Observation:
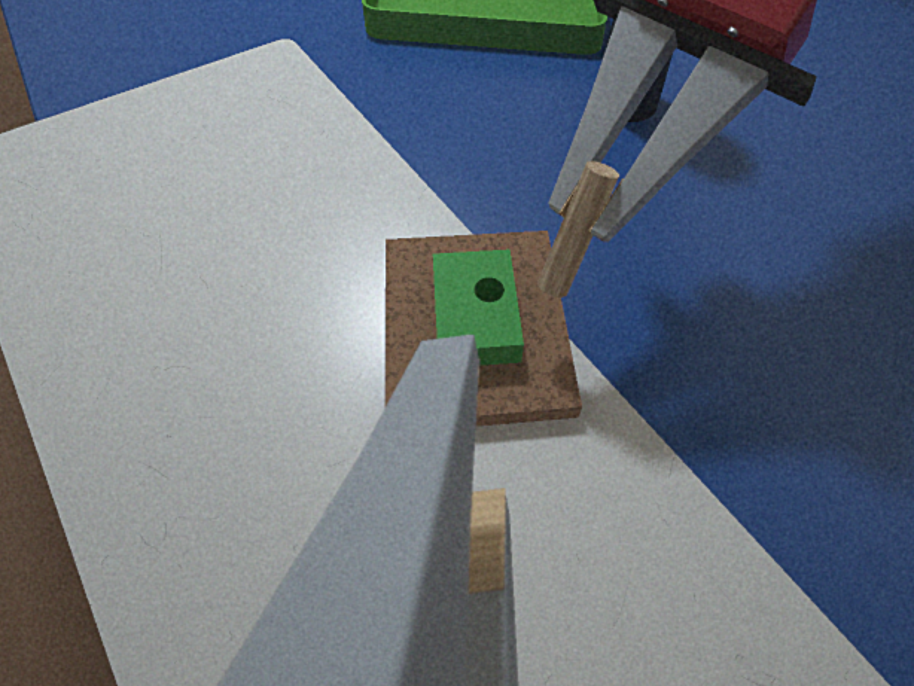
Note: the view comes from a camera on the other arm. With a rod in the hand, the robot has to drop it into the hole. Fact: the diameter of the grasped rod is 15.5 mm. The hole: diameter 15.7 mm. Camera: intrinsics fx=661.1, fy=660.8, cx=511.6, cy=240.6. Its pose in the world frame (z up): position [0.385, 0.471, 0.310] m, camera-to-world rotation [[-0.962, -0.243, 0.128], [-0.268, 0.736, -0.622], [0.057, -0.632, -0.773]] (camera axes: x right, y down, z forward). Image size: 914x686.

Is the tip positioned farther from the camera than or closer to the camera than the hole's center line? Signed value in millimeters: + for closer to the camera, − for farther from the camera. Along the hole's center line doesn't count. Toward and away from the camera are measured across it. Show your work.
Tip at (552, 287), hole at (489, 289)
Gap along the axis ≈ 20.6 mm
Pushed straight in, it lands at (548, 311)
Its miss has a component of 14.3 px closer to the camera
Scale that way ≈ 1.62 px/mm
Offset = 14.3 / 1.62 = 8.8 mm
Final answer: 8.8

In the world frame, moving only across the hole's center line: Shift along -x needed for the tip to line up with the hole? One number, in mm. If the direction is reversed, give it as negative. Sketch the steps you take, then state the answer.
Move right ≈ -31.3 mm, along [-0.99, -0.17, 0.00]
Move farther from the camera ≈ 8.8 mm, along [0.17, -0.99, 0.00]
x: -31.3 × -0.99 + 8.8 × 0.17 = 32.5 mm
Final answer: -32.5

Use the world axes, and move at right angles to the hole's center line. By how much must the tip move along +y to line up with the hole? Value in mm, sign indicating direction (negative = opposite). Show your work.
Move right ≈ -31.3 mm, along [-0.99, -0.17, 0.00]
Move farther from the camera ≈ 8.8 mm, along [0.17, -0.99, 0.00]
y: -31.3 × -0.17 + 8.8 × -0.99 = -3.4 mm
Final answer: -3.4

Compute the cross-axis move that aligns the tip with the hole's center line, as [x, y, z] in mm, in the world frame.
[32.4, -3.4, 0.0]

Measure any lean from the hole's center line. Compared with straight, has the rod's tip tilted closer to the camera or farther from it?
Closer to the camera.

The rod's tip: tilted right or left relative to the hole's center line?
left

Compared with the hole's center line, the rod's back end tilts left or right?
right

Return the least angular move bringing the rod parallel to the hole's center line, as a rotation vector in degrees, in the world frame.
[-25, 9, 0]

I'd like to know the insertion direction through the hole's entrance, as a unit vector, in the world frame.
[0.00, 0.00, -1.00]

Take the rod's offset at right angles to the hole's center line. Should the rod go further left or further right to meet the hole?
left

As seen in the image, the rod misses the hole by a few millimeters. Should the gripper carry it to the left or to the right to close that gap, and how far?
To the left, 31.3 mm

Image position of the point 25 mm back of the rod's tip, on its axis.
(570, 244)

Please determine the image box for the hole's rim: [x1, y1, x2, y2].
[473, 277, 504, 302]

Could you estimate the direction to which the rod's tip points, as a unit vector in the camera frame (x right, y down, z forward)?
[-0.31, 0.83, 0.45]

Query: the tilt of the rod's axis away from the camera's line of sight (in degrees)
61

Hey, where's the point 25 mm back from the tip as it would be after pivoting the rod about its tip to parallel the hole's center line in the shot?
(558, 255)
